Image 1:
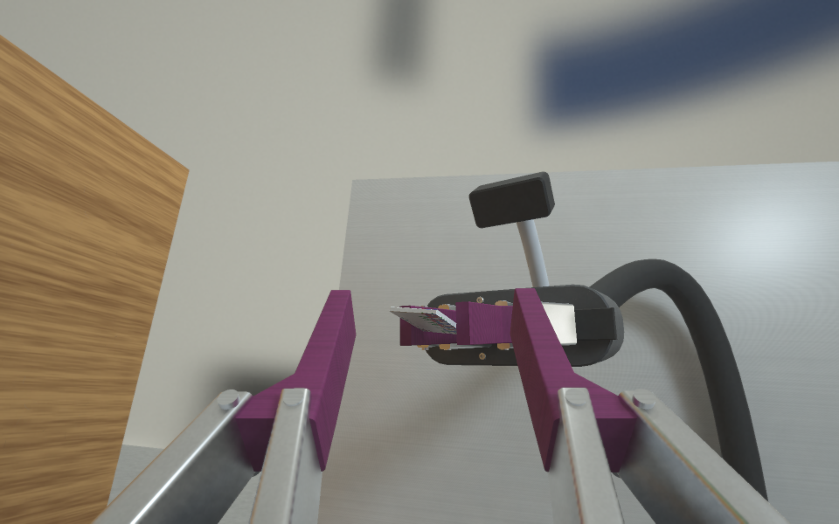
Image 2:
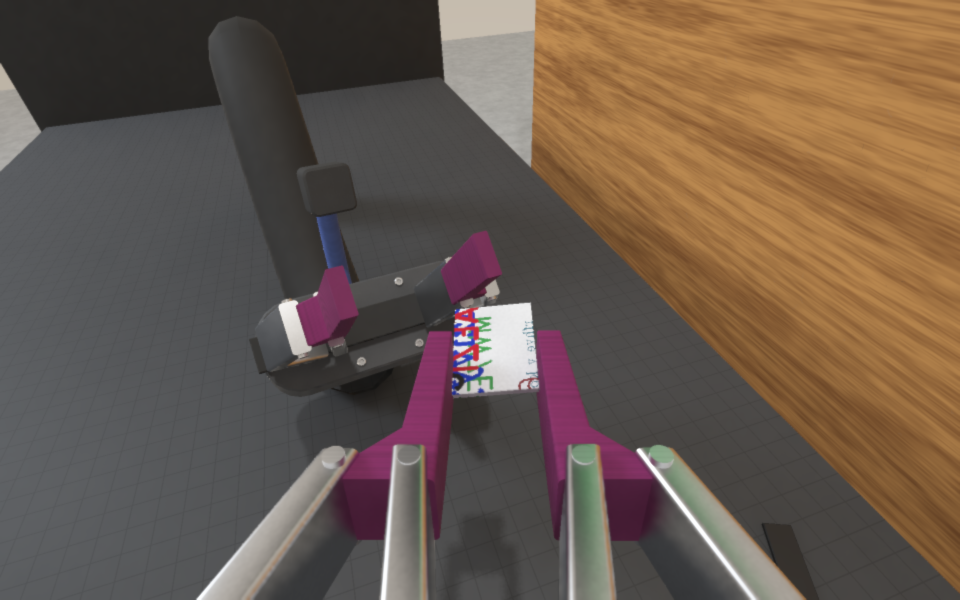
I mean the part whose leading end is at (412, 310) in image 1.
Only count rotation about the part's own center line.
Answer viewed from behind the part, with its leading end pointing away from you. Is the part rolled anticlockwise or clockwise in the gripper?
anticlockwise
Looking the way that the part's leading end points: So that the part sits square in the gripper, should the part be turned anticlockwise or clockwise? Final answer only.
clockwise
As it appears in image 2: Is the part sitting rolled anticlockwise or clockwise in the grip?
anticlockwise
